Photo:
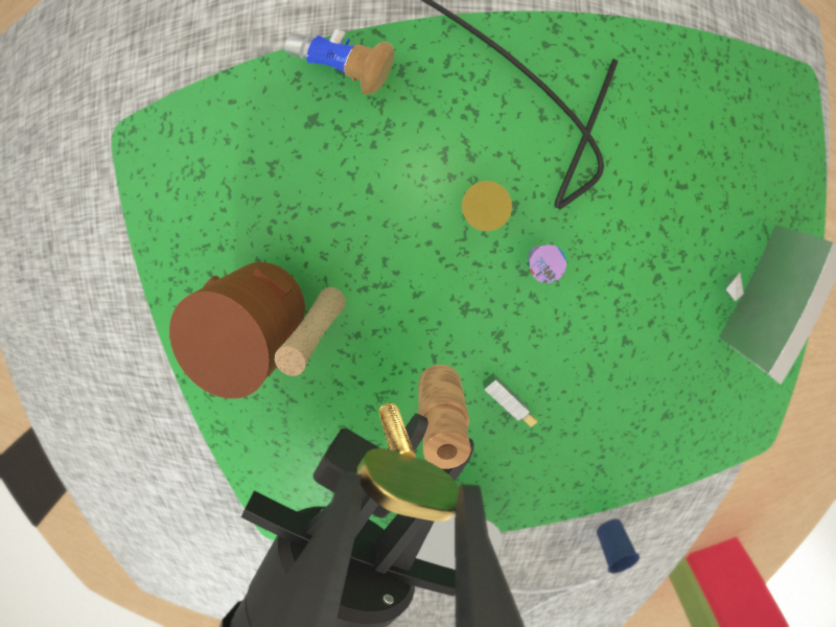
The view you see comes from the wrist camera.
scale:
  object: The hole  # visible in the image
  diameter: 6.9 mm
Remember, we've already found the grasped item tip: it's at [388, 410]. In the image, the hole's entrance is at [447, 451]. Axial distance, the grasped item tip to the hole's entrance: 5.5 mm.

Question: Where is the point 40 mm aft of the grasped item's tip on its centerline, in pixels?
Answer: [420, 509]
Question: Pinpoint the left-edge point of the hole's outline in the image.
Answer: [436, 452]
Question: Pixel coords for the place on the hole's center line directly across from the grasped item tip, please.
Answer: [448, 462]
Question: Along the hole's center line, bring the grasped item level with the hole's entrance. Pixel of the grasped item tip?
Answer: [389, 401]
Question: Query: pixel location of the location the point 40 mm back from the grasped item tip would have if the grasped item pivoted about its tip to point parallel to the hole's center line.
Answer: [376, 510]
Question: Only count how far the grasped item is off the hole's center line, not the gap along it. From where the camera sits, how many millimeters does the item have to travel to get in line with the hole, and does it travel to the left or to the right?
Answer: 18.3 mm, to the right
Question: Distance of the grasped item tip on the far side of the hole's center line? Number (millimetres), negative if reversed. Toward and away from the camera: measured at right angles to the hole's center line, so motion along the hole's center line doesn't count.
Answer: -20.3
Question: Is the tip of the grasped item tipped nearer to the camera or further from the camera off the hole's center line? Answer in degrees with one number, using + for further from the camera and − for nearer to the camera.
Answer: -1
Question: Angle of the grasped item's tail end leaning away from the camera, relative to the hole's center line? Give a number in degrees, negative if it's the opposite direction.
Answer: 1
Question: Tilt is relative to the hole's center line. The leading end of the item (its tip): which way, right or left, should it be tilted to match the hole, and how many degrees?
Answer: Right, 13°
